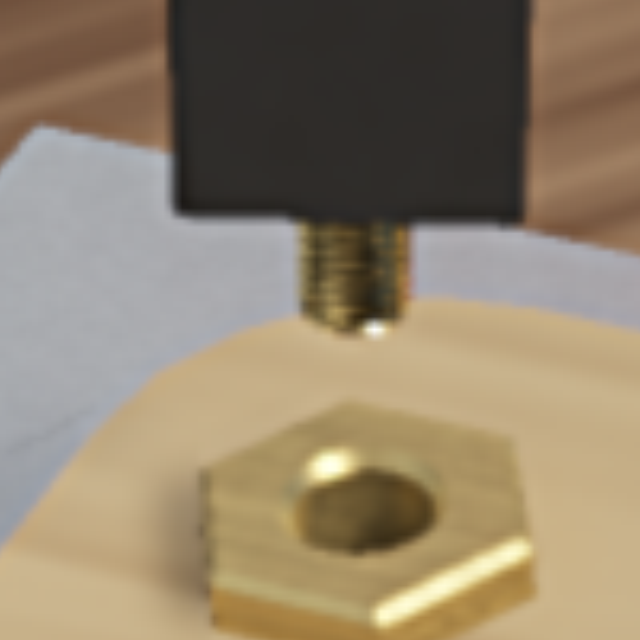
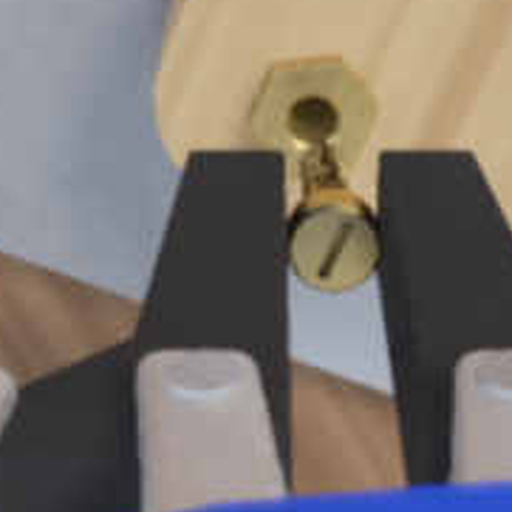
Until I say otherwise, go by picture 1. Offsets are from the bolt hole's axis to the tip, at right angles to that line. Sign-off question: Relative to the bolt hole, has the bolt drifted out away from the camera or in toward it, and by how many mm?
In toward the camera, 0.6 mm
